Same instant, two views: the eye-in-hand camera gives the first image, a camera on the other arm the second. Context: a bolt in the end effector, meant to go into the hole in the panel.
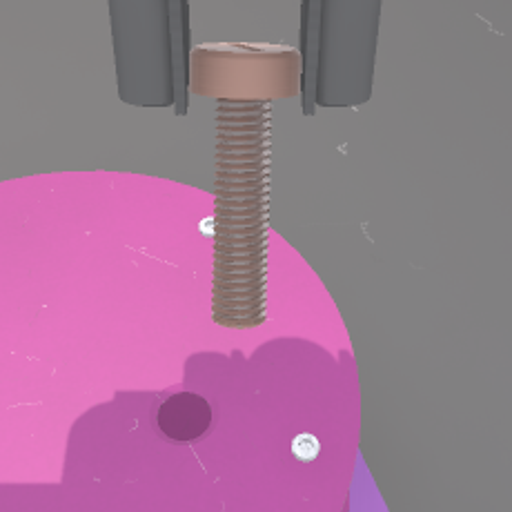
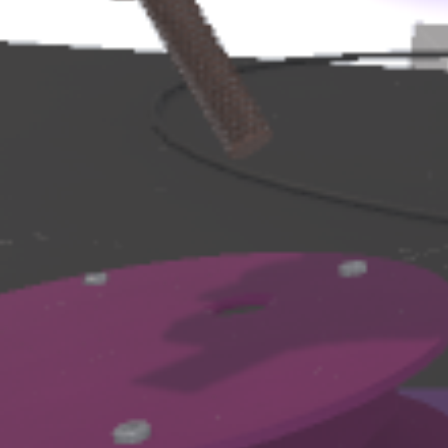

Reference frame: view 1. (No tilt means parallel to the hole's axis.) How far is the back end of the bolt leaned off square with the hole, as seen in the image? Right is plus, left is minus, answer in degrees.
3°
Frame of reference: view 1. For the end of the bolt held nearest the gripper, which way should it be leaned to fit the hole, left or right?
left
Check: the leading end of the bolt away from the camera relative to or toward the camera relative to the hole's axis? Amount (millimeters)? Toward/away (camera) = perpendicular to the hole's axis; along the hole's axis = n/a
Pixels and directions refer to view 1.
Away, 0.9 mm
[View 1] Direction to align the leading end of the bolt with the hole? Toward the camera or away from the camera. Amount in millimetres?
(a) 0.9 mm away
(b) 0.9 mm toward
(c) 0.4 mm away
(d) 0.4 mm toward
b
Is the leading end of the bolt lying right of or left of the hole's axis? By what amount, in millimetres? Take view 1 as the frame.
Right, 8.6 mm
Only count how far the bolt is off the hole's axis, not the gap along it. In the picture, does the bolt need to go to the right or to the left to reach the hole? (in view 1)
It needs to go to the left.
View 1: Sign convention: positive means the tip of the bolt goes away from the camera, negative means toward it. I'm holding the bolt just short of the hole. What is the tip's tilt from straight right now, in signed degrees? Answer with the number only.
-32
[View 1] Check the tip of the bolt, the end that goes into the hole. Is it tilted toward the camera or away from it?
Toward the camera
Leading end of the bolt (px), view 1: (238, 319)
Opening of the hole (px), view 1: (184, 413)
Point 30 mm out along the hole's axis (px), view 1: (175, 290)
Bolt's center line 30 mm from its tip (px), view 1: (244, 108)
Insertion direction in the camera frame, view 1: [0.00, 0.76, 0.66]
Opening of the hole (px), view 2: (240, 303)
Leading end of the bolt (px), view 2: (251, 146)
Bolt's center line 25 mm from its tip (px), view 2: (172, 10)
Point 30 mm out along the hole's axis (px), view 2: (207, 102)
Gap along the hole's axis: 21.8 mm
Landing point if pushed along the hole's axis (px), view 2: (273, 287)
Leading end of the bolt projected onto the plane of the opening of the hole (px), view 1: (239, 404)
